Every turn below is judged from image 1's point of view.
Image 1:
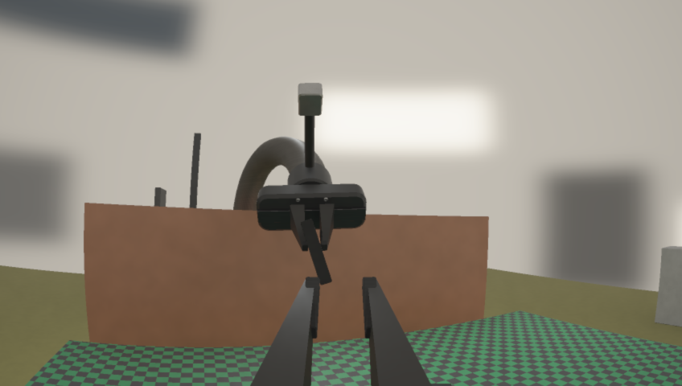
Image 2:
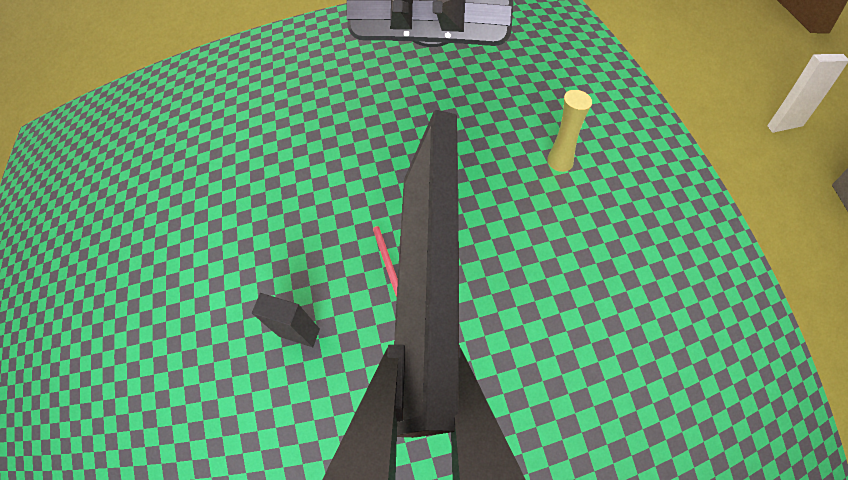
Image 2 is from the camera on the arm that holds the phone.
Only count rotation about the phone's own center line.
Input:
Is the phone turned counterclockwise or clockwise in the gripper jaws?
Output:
counterclockwise
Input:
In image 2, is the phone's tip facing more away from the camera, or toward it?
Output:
away
